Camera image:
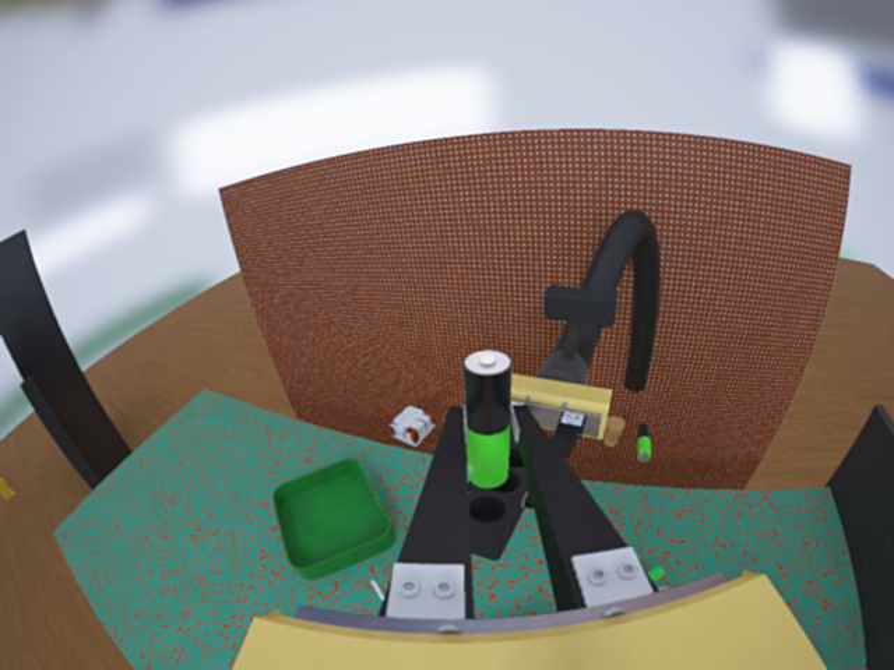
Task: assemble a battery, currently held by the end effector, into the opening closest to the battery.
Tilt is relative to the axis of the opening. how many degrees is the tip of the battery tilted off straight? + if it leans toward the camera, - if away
-6°
